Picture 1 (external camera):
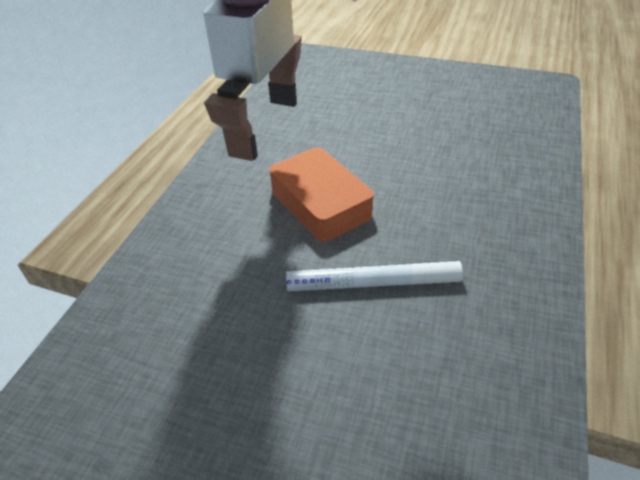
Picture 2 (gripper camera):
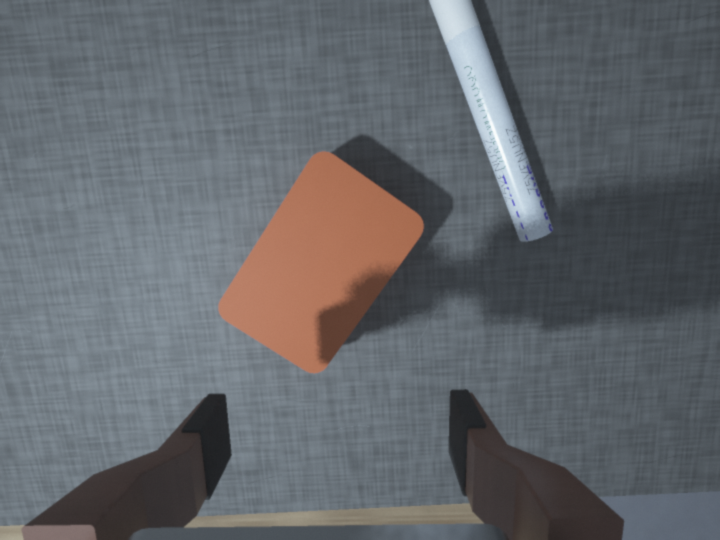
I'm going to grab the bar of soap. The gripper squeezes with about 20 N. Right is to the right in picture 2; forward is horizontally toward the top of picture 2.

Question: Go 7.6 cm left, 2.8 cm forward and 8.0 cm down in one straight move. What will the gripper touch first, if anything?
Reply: The bar of soap
